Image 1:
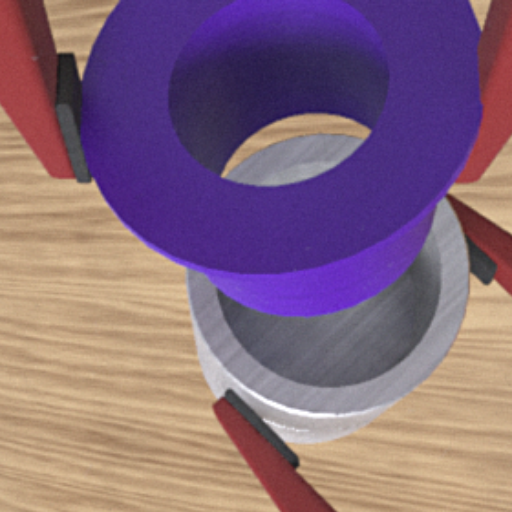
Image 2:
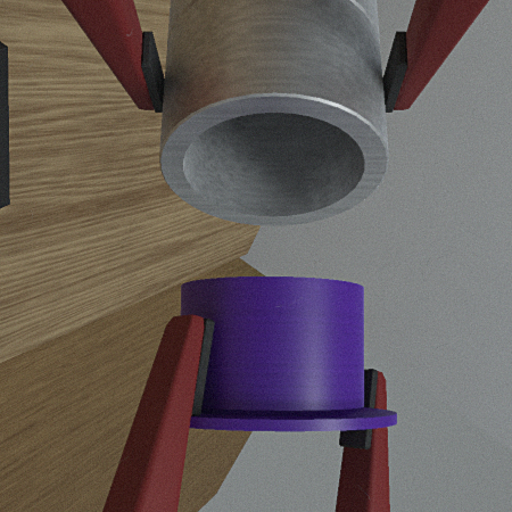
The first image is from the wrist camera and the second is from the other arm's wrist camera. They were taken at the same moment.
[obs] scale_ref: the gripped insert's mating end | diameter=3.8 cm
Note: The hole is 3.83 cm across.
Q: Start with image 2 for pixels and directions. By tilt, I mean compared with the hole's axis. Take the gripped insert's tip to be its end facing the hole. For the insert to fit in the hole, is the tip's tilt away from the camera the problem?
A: No
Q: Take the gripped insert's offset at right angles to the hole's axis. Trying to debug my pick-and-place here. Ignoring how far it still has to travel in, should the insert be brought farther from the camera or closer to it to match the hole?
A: Closer
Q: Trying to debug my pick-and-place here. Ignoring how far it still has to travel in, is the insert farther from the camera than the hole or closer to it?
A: Farther
